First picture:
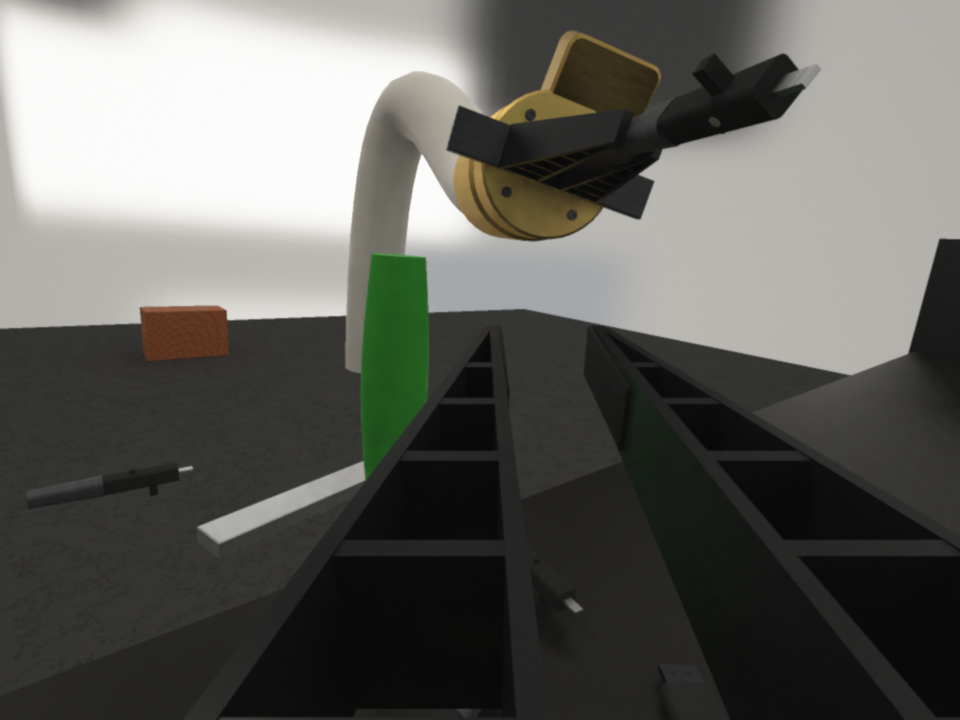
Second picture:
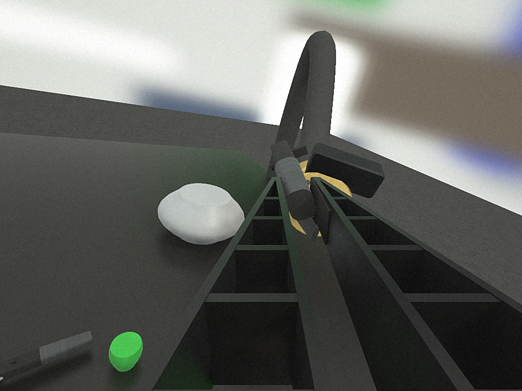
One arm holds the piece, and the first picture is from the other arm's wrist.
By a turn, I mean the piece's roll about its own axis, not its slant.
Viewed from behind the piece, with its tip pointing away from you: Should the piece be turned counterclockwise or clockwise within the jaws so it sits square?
Clockwise
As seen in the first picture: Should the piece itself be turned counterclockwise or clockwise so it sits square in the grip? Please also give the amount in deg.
Counterclockwise, 20 deg
